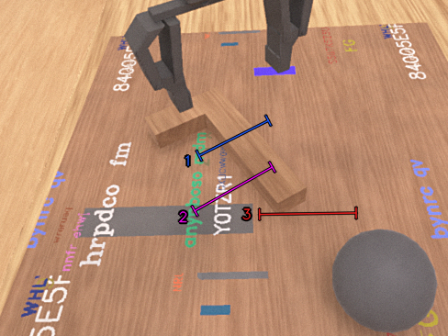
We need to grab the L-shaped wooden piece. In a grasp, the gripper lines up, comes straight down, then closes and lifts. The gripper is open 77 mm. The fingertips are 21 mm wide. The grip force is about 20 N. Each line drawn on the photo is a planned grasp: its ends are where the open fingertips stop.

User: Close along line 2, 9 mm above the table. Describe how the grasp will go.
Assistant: A finger hits the L-shaped wooden piece on the way in.
